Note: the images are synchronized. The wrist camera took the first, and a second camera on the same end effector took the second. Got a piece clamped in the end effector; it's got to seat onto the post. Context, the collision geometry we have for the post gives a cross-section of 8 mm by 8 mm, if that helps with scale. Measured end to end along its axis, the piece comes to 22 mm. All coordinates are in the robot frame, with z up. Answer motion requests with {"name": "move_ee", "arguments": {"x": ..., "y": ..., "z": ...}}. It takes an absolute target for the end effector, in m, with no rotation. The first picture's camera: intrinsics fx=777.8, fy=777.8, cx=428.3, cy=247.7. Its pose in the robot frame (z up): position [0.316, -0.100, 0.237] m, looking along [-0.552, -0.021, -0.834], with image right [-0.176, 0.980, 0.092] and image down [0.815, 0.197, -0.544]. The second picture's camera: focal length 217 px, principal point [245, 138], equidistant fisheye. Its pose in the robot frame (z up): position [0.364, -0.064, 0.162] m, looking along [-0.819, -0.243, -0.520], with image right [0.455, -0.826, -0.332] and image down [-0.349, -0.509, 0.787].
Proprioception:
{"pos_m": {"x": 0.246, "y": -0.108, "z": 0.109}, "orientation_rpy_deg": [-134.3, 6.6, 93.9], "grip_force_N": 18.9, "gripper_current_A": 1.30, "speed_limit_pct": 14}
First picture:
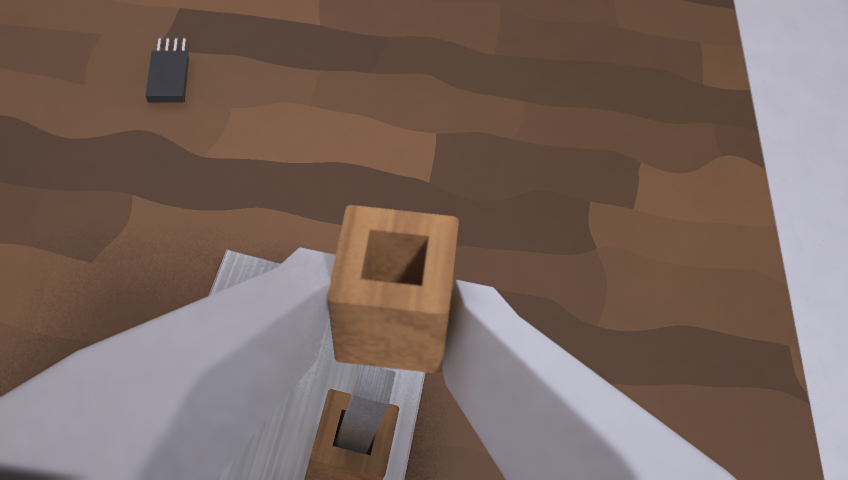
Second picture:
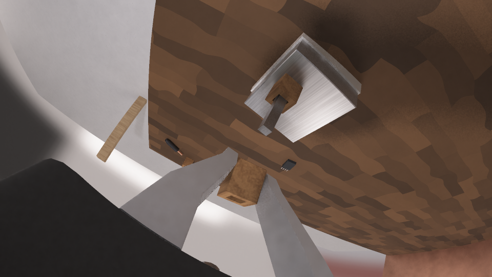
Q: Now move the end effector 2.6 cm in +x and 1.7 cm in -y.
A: {"name": "move_ee", "arguments": {"x": 0.272, "y": -0.125, "z": 0.109}}
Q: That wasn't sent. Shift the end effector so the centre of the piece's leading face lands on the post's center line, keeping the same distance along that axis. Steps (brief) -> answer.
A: Now at {"x": 0.246, "y": -0.108, "z": 0.109}
Move by {"x": -0.001, "y": 0.001, "z": 0.000}
x: 0.246 - 0.001 = 0.245
y: -0.108 + 0.001 = -0.107
z: 0.109 + 0.000 = 0.109
So: {"name": "move_ee", "arguments": {"x": 0.245, "y": -0.107, "z": 0.109}}
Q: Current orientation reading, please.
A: [-134.3, 6.6, 93.9]
